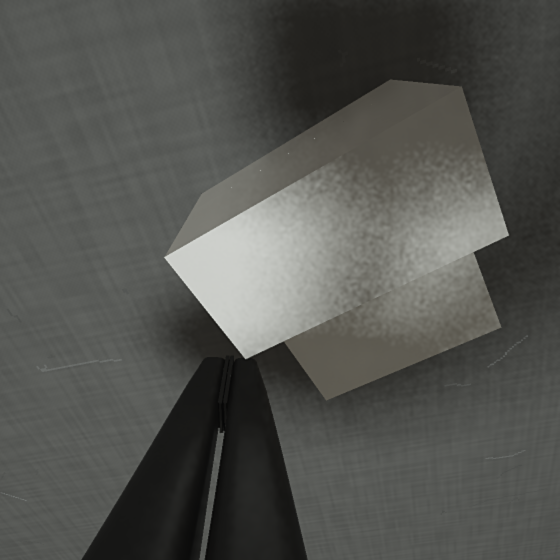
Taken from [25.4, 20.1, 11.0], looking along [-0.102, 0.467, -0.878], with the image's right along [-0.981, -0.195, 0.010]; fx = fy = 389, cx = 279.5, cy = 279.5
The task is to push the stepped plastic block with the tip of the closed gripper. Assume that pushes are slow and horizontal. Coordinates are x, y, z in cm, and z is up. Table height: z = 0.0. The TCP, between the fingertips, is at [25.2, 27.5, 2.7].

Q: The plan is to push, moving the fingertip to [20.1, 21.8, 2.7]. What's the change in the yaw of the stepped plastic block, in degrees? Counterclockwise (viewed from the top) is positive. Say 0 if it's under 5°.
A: 0

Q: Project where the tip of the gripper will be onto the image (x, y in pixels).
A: [495, 210]

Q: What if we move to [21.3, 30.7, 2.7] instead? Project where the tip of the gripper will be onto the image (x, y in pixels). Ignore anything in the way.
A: [335, 461]

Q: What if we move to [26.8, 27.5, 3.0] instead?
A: [167, 368]

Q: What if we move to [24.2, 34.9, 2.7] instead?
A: [230, 526]

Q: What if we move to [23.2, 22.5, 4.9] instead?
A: [372, 255]
